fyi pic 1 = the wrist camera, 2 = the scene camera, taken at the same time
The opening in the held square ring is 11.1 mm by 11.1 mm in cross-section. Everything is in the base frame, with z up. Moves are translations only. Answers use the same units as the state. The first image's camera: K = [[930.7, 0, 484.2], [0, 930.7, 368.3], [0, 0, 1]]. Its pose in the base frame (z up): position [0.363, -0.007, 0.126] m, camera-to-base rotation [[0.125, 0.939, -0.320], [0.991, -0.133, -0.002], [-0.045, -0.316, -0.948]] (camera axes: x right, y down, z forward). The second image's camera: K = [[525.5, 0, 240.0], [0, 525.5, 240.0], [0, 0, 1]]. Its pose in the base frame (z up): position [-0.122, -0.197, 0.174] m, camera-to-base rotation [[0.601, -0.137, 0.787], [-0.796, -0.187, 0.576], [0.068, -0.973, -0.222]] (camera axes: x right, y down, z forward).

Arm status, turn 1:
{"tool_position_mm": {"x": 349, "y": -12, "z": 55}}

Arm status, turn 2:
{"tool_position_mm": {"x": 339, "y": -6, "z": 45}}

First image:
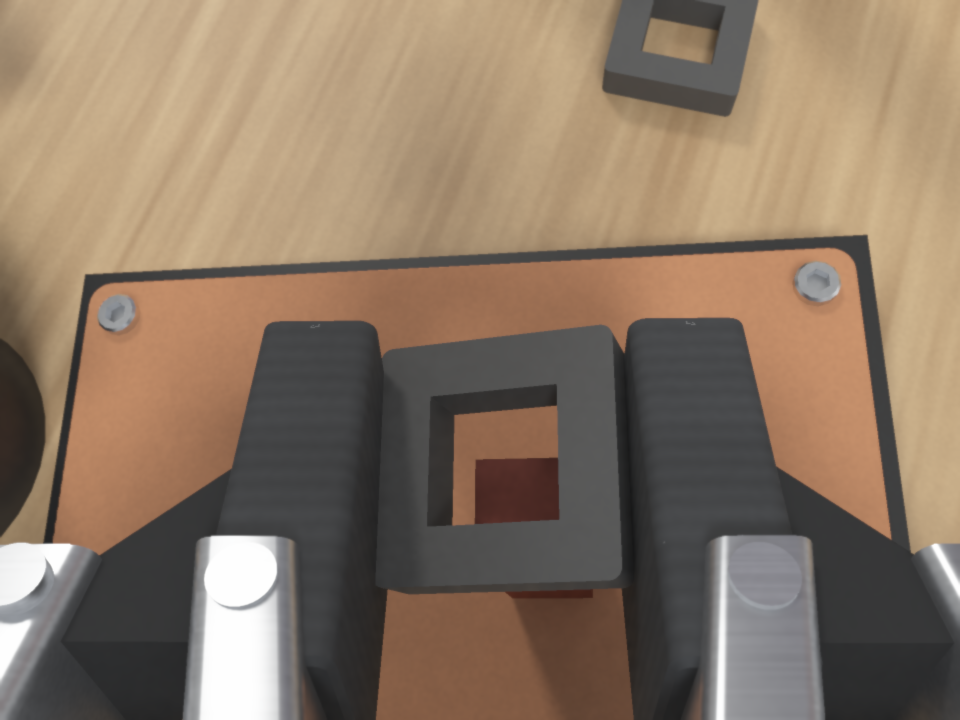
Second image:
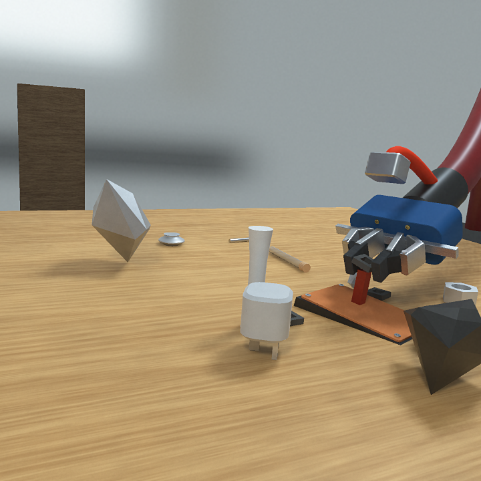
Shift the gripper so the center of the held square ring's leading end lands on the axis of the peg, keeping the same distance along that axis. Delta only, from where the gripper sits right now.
{"x": 3, "y": 1, "z": 0}
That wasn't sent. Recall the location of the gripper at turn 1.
{"x": 349, "y": -12, "z": 55}
